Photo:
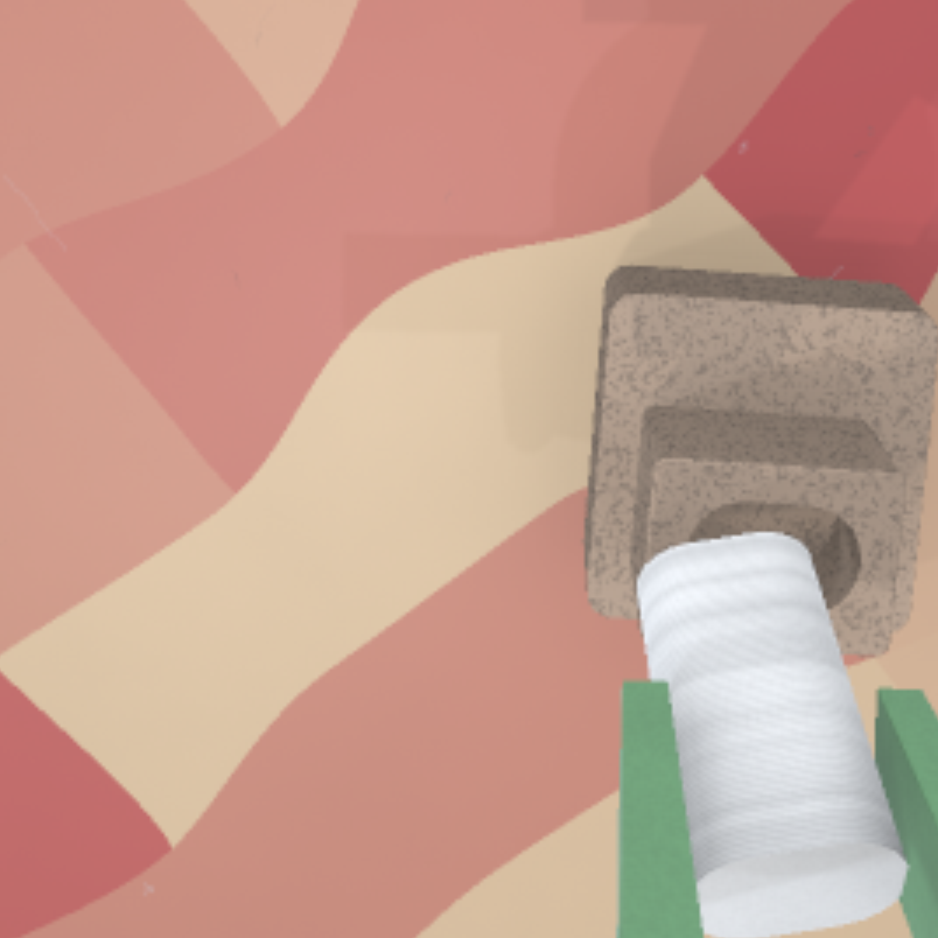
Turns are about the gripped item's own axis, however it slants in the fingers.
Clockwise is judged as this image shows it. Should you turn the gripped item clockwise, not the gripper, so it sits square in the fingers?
Yes
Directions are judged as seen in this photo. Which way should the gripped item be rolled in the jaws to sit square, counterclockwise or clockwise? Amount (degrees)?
Clockwise, 9°
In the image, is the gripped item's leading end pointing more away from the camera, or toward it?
Away
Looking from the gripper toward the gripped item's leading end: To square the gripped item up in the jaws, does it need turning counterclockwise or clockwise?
Clockwise
